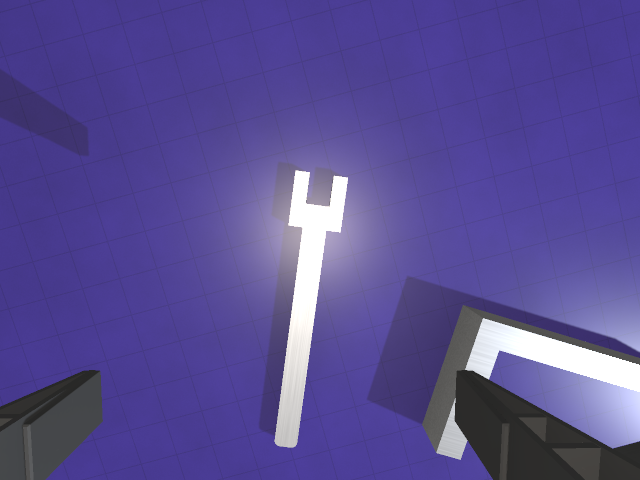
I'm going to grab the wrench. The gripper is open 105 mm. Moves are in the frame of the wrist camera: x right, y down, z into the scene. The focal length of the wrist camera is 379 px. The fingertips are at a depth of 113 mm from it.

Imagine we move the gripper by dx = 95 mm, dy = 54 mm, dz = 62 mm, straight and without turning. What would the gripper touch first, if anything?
Nothing
